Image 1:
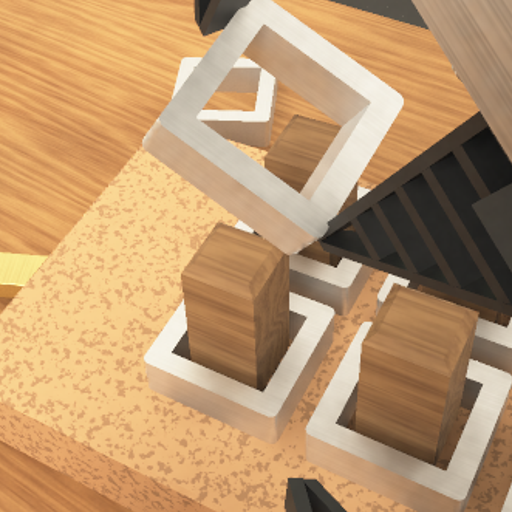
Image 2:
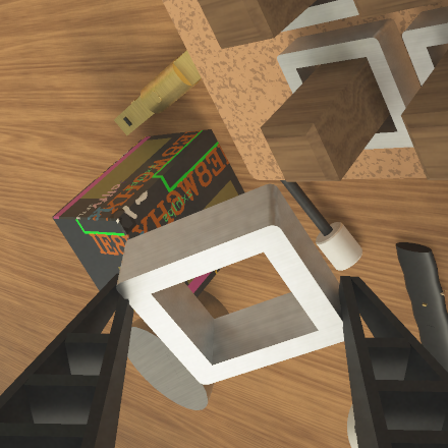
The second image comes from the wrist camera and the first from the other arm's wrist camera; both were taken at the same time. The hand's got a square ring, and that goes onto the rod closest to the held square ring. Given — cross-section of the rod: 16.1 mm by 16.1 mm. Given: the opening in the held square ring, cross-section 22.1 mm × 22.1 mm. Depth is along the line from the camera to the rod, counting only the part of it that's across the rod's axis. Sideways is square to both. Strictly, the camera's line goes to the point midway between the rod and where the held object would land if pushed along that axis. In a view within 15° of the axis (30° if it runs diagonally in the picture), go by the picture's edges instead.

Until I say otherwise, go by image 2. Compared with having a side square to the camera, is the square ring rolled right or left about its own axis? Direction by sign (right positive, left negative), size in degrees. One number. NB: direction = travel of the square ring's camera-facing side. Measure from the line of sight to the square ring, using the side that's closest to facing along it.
-28
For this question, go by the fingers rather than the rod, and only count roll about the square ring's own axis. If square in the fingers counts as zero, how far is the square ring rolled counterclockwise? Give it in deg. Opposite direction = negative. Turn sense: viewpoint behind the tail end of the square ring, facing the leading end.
28
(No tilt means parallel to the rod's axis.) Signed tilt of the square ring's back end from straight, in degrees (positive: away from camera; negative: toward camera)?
-21°
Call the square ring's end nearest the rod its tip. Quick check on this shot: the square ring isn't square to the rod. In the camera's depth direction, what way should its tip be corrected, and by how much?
Toward the camera, 21°
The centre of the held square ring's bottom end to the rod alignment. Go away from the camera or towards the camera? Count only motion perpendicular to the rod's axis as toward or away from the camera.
away
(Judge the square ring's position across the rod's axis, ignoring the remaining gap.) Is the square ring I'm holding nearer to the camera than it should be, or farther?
It's nearer than it should be.
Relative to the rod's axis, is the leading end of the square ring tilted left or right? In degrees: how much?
27 deg left
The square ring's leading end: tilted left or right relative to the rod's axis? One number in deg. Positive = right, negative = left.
-27
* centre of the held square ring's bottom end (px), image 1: [261, 134]
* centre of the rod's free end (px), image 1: [234, 253]
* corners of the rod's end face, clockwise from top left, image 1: [221, 224], [275, 242], [248, 284], [193, 263]
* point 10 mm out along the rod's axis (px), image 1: [232, 218]
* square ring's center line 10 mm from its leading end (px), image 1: [284, 111]
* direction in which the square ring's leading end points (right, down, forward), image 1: [-0.22, 0.33, 0.92]
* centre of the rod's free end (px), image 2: [295, 158]
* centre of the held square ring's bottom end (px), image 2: [236, 267]
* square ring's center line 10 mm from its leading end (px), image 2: [236, 309]
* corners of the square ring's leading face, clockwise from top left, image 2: [122, 241], [273, 180], [345, 291], [205, 339]
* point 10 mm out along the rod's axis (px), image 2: [273, 184]
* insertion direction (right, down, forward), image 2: [0.56, -0.50, 0.66]
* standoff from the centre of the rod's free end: 35 mm
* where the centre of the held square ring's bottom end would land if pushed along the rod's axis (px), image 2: [321, 160]
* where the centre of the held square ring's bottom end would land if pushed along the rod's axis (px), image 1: [265, 268]
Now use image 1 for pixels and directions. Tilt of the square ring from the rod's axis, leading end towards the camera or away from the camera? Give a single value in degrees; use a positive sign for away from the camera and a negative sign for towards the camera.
26
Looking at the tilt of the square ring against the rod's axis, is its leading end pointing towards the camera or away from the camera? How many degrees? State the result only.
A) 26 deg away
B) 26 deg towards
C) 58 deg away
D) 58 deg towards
A
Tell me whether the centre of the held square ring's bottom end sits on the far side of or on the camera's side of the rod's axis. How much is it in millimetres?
4 mm to the camera's side
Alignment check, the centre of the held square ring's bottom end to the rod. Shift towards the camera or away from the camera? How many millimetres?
4 mm away
